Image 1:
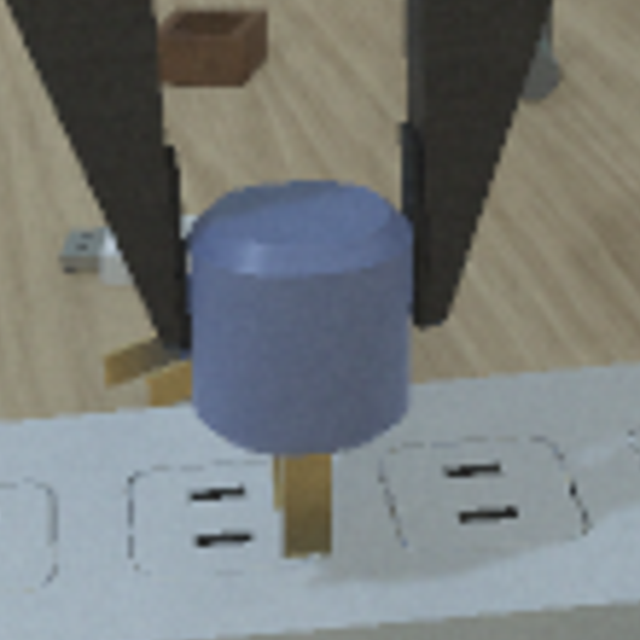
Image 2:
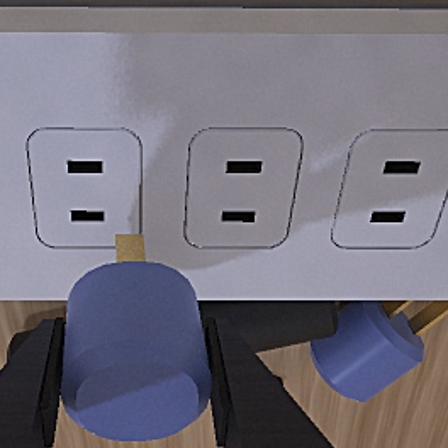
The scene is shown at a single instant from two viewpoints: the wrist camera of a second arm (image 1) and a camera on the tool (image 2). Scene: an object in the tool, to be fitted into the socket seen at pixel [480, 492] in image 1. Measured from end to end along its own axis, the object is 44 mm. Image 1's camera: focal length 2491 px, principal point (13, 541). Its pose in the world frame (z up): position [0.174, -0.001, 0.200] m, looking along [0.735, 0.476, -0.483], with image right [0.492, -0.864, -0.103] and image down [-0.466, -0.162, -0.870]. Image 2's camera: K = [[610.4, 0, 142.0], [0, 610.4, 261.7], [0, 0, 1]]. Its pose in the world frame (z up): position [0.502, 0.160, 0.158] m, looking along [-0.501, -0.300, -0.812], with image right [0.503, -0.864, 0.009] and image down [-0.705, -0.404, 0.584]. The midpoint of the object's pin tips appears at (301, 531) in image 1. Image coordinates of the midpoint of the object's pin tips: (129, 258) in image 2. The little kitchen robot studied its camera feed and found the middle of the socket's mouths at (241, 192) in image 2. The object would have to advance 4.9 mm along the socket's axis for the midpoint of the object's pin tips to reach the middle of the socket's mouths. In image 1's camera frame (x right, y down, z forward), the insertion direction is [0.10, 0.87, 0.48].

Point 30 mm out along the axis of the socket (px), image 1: (477, 288)
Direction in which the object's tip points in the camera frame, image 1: [0.06, 0.87, 0.49]
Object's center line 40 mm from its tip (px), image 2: (136, 386)
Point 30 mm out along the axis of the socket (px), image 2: (263, 271)
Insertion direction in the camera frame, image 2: [-0.01, -0.58, 0.81]
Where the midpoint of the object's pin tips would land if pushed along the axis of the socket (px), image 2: (129, 246)
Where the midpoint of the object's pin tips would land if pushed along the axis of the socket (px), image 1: (303, 564)
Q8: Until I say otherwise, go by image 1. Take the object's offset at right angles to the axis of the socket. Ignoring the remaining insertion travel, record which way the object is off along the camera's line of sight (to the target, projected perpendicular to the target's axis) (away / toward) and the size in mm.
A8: Toward, 17.8 mm
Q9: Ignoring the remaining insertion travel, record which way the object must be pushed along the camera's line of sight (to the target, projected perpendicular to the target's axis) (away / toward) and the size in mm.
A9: Away, 17.8 mm
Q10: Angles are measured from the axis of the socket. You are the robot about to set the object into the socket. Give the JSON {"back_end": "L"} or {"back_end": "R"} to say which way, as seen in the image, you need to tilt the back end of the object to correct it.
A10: {"back_end": "L"}
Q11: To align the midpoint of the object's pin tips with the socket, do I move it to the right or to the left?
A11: Right
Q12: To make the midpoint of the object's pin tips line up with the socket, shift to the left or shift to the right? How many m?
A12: Right, 0.0234 m
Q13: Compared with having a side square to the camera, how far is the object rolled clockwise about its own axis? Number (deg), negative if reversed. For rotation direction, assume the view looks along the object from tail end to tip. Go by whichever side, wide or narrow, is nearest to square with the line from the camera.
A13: -6
